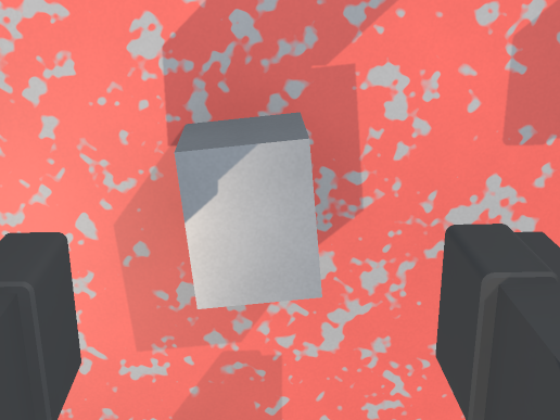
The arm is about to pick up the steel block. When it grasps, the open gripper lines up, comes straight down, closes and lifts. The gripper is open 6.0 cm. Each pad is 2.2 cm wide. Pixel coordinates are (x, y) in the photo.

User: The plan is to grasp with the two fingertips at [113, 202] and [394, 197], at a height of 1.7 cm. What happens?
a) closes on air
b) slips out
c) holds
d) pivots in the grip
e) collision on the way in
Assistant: c
